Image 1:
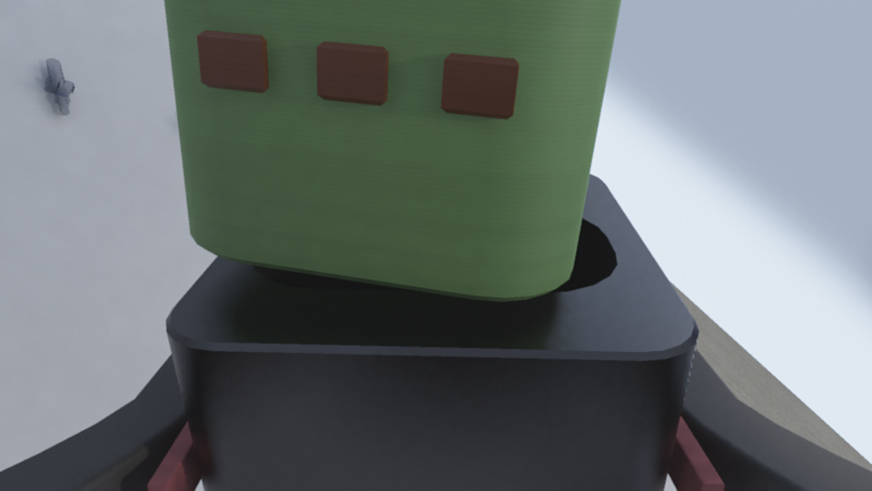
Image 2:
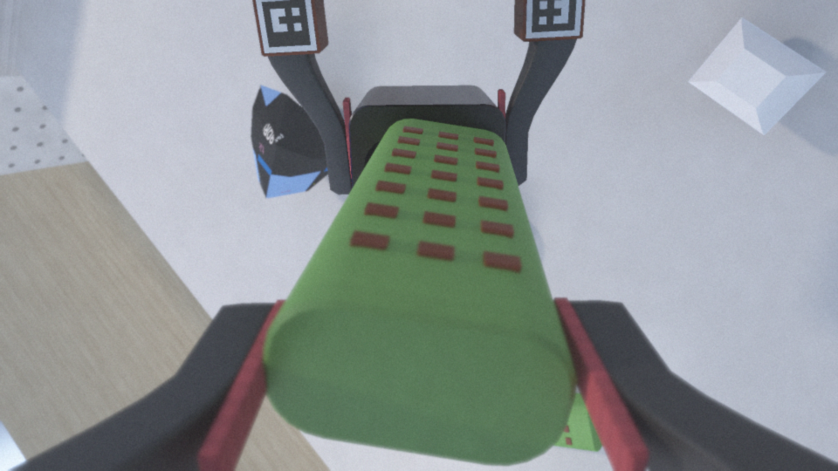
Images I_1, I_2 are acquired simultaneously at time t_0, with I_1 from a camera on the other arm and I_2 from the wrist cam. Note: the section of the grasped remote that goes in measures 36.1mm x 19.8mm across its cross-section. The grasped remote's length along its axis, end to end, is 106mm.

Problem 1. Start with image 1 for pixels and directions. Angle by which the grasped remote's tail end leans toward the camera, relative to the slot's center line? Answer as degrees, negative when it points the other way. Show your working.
If it were straight, the grasped remote would be seen about 65° from end-on
It's seen about 66° from end-on
Its tail end leans 66 - 65 = 1° away from the camera, so its leading end points toward the camera
Answer: -1
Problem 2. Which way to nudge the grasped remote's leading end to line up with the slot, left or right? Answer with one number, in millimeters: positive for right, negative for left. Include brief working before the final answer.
Leading end at x=384, y=239, slot at x=433, y=241
Gap along the axis ≈ 2.5 mm
Pushed straight in, it lands at x=385, y=262
Its miss has a component of 48.6 px left
Scale that way ≈ 9.66 px/mm
Offset = 48.6 / 9.66 = 5.0 mm
Answer: 5.0
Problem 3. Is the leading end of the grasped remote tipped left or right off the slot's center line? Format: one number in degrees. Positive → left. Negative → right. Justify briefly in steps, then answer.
Leading end at x=384, y=239
10 mm back along its center line: x=387, y=139
If it were straight, that would be at x=379, y=139
The difference has a component of 8.0 px right
At about 11.04 px/mm, that's 8.0 / 11.04 = 0.7 mm
Its tail end leans asin(0.7 / 10) = 4° that way, so its leading end points left
Answer: 4
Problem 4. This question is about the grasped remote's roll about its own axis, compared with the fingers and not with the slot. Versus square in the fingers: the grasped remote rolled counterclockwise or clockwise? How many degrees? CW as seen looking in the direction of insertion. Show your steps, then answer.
Across its leading end, its midline runs from x=221, y=216 to x=562, y=265
Square in the fingers, that would run from x=209, y=225 to x=560, y=253
So it's rolled about 9° clockwise
Answer: 9 deg clockwise
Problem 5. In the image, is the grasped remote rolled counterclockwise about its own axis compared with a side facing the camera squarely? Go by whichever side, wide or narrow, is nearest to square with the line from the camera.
No
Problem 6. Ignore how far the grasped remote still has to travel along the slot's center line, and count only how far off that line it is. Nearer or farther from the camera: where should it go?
farther
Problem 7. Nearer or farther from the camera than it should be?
nearer
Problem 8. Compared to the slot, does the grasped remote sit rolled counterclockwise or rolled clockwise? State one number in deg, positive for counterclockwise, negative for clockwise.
-9
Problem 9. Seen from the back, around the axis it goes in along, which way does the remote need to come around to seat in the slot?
Counterclockwise
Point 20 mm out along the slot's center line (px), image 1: x=432, y=46
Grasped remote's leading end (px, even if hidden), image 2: x=444, y=157
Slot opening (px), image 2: x=428, y=173
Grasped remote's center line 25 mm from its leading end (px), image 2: x=441, y=183
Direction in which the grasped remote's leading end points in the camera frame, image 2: [0.07, -0.38, 0.92]
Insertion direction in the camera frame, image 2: [0.00, -0.36, 0.93]
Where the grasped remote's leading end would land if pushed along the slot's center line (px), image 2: x=443, y=155
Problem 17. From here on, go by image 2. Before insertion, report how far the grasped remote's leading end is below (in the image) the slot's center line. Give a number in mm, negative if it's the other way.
-5.2
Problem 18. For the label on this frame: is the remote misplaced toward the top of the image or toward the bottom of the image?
Top
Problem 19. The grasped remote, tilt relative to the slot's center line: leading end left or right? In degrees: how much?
4 deg right
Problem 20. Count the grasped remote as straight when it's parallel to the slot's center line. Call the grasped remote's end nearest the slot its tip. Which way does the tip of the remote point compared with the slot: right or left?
Right
